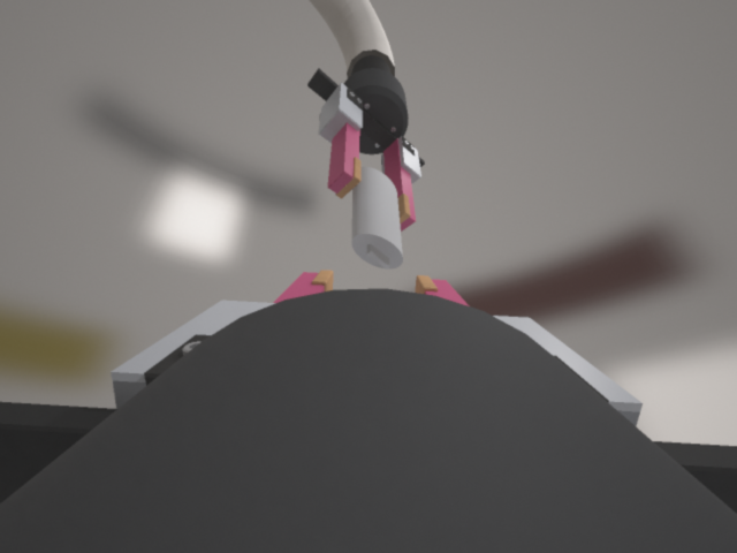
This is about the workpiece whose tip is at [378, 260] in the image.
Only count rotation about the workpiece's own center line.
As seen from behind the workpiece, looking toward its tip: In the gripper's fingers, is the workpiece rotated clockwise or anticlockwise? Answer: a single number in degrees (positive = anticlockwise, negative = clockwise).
10
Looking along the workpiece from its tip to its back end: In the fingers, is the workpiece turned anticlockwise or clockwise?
Clockwise
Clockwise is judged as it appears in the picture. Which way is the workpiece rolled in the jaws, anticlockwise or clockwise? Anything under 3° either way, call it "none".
Clockwise
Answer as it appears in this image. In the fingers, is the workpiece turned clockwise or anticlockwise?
Clockwise
